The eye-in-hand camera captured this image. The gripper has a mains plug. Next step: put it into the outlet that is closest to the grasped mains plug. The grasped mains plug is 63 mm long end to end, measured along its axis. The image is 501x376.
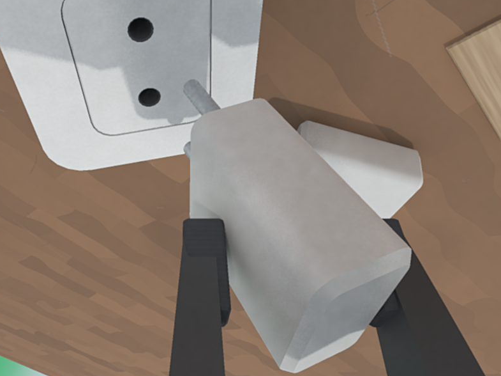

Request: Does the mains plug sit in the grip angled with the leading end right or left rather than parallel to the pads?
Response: left

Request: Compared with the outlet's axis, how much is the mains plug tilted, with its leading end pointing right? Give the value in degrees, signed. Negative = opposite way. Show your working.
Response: Leading end at (190, 118)
50 mm back along its center line: (301, 267)
If it were straight, that would be at (243, 290)
The difference has a component of 62.8 px right
At about 5.36 px/mm, that's 62.8 / 5.36 = 11.7 mm
Its tail end leans asin(11.7 / 50) = 14° that way, so its leading end points left
Answer: -14

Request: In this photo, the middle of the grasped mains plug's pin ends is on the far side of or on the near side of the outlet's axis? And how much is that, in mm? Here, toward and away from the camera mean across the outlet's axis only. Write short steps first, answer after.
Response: Leading end at (190, 118), outlet at (145, 66)
Gap along the axis ≈ 7.7 mm
Pushed straight in, it lands at (184, 99)
Its miss has a component of 42.9 px to the far side
Scale that way ≈ 3.23 px/mm
Offset = 42.9 / 3.23 = 13.3 mm
Answer: 13.3 mm to the far side

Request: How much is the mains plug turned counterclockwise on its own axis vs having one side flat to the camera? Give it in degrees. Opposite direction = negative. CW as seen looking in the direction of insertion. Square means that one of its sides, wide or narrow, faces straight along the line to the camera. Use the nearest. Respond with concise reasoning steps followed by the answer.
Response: Across its leading end, its midline runs from (182, 120) to (197, 115)
Square to the camera, that would run from (183, 123) to (196, 113)
So it's rolled about 29° clockwise
Answer: -29

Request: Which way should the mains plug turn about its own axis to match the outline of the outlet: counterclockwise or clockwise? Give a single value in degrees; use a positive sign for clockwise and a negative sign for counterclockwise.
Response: -3

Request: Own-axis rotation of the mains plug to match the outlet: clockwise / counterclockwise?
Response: counterclockwise

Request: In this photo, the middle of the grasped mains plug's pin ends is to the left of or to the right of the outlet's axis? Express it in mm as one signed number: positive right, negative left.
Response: +7.4

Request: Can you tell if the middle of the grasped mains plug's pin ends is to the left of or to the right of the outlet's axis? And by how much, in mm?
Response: 7.4 mm right

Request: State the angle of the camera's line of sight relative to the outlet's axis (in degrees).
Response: 34

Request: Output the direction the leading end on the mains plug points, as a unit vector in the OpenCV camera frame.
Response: [-0.40, -0.69, 0.61]

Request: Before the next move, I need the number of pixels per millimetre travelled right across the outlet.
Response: 4.1
